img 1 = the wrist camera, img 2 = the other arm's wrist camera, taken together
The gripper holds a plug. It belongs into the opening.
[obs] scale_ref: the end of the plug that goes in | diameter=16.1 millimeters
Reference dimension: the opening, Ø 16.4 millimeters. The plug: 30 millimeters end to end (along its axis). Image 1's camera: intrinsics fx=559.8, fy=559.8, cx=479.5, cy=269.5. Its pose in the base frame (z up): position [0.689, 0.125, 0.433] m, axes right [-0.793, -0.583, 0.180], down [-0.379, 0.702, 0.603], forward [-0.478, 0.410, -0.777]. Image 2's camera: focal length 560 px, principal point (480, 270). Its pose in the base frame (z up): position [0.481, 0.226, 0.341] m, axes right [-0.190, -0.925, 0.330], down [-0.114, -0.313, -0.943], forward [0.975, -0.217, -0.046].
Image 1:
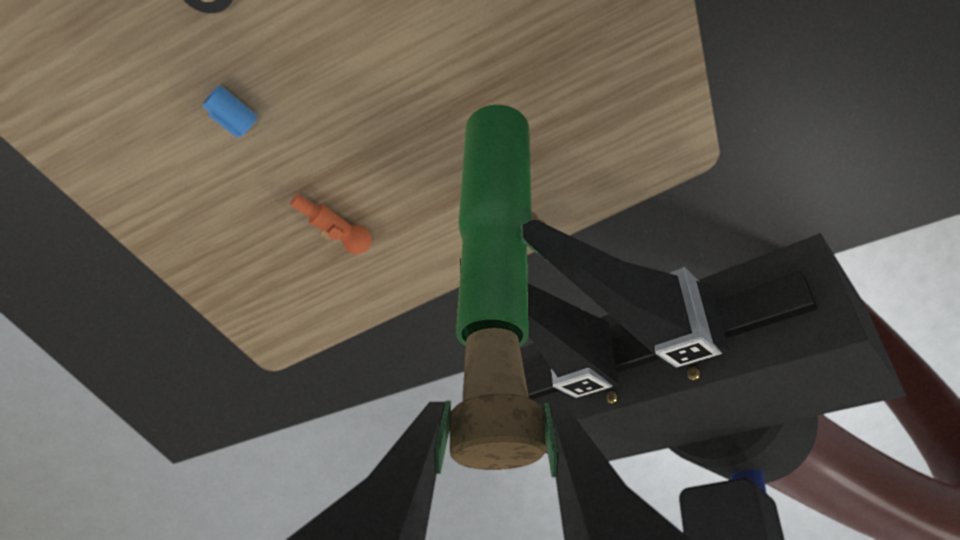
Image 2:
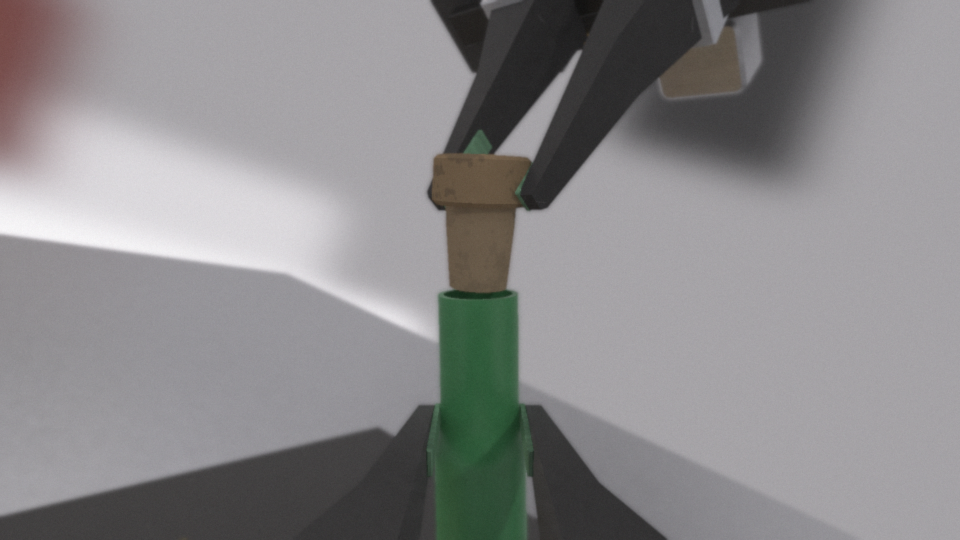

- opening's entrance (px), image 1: (492, 335)
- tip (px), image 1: (492, 341)
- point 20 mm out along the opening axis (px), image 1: (490, 407)
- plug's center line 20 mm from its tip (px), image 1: (496, 414)
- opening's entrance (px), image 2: (478, 293)
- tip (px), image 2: (478, 286)
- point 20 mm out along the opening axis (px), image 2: (476, 208)
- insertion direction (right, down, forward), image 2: [0.01, 0.99, 0.12]
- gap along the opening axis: 0.002 m
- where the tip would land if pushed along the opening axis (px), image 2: (478, 293)
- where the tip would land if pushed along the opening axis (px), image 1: (492, 335)
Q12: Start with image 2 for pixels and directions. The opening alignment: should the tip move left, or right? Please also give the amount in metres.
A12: 0.000 m
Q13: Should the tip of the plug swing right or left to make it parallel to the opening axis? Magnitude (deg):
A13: 2.9 degrees right
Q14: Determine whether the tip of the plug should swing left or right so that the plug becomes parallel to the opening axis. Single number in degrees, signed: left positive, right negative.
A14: -2.9
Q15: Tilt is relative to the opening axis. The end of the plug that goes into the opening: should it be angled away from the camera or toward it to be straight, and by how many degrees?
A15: Toward the camera, 2.8°
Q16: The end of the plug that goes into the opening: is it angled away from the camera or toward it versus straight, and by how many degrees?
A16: Away from the camera, 2.8°
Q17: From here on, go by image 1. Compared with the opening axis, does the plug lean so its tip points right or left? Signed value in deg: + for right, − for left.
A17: -4.0
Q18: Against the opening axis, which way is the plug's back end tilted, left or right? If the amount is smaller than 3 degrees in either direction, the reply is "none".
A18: right
